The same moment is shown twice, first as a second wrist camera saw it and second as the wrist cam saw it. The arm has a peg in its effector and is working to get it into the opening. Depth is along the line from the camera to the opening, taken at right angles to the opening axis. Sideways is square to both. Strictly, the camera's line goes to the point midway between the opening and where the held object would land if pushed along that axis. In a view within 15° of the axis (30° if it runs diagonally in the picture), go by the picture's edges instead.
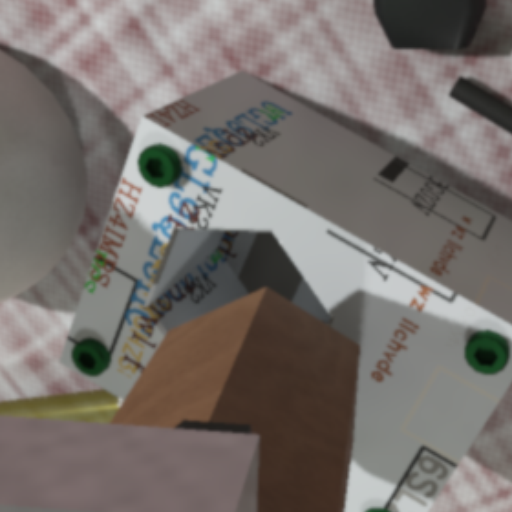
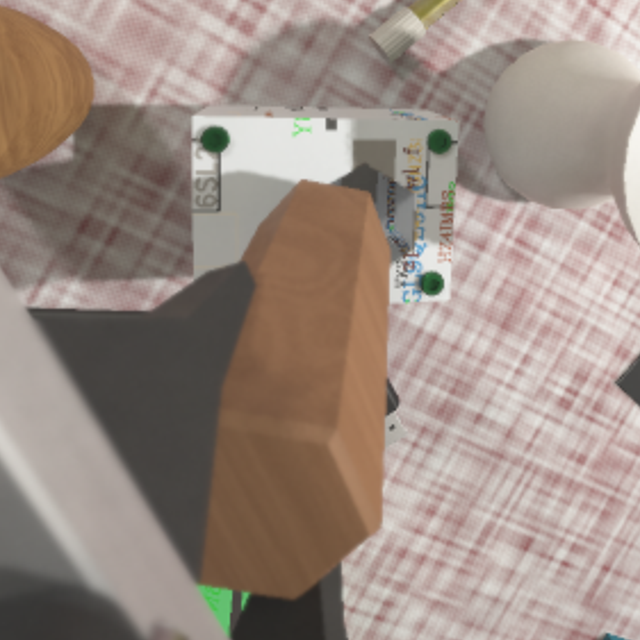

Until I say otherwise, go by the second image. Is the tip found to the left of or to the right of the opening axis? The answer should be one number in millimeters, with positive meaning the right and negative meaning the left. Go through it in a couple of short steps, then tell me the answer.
Tip at (326, 235), opening at (363, 223)
Gap along the axis ≈ 10.5 mm
Pushed straight in, it lands at (322, 222)
Its miss has a component of 37.2 px to the left
Scale that way ≈ 3.87 px/mm
Offset = 37.2 / 3.87 = 9.6 mm
Final answer: -9.6

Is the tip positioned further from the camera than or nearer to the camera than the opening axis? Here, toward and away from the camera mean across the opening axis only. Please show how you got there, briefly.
The second image: tip at (326, 235), opening at (363, 223)
The first image: tip at (264, 383), opening at (235, 312)
Let g be the gap along the axis, d the offset away from the second image's camera, and s the offset to the right in the second image
s ≈ -9.6 mm
In the second image it looks -1.7 mm out along the axis: 0.33 g + 0.94 d + 0.1 s = -1.7
In the first image it looks 4.5 mm out along the axis: 0.61 g - 0.62 d + 0.49 s = 4.5
Solving: g = 10.5 mm, d = -4.5 mm
Final answer: nearer

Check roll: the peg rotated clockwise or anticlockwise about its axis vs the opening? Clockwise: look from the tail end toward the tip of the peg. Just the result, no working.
anticlockwise

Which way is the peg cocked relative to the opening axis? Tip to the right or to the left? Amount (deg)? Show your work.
Tip at (326, 235)
50 mm back along its center line: (282, 391)
If it were straight, that would be at (352, 338)
The difference has a component of 86.5 px to the left
At about 6.86 px/mm, that's 86.5 / 6.86 = 12.6 mm
Its tail end leans asin(12.6 / 50) = 15° that way, so its tip points to the right
Final answer: right, 15°

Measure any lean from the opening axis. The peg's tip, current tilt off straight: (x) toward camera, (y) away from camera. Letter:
x

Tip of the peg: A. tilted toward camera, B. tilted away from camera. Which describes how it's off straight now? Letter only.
A
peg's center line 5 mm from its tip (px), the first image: (258, 400)
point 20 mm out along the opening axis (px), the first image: (171, 377)
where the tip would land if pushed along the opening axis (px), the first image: (291, 349)

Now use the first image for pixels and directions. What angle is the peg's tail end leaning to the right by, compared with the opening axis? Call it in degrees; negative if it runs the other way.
9

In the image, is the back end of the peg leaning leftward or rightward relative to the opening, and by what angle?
Rightward, 9°
